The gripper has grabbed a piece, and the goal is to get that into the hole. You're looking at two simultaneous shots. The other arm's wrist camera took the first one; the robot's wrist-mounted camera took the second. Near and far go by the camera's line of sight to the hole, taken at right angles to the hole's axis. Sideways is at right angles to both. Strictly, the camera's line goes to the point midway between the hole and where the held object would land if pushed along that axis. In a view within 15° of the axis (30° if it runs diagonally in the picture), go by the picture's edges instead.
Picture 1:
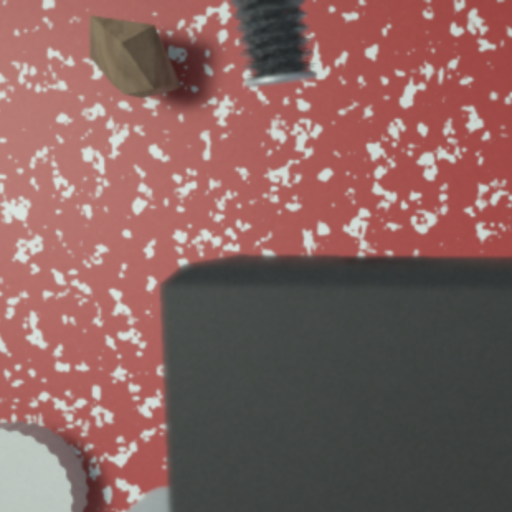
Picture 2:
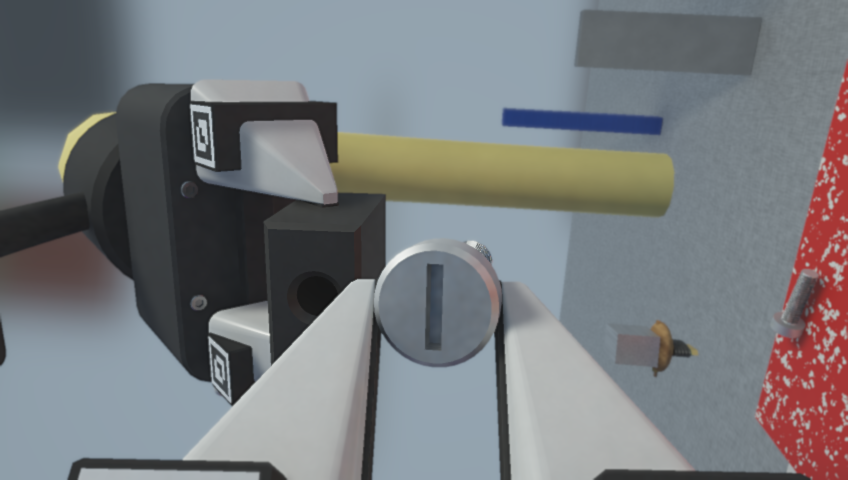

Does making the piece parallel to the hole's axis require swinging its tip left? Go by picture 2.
yes
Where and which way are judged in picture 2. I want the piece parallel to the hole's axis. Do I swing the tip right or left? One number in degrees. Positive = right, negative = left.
-9
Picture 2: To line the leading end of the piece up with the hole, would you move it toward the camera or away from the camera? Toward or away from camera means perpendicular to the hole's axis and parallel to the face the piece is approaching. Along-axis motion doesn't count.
away
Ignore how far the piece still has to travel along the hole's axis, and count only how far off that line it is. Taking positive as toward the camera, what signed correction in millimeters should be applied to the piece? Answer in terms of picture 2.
-26.5 mm
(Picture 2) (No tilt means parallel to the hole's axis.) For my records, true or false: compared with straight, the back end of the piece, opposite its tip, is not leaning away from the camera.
True
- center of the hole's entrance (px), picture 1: (415, 260)
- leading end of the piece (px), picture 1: (281, 82)
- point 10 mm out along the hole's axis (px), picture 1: (415, 125)
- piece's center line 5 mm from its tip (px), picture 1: (273, 32)
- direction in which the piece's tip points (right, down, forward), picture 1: [0.13, 0.95, 0.29]
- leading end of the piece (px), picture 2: (470, 262)
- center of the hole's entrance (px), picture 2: (315, 298)
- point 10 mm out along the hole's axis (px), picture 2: (302, 316)
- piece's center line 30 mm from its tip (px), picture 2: (443, 295)
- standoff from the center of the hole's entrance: 17.3 mm
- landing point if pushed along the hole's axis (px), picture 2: (471, 237)
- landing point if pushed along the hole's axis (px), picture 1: (284, 246)
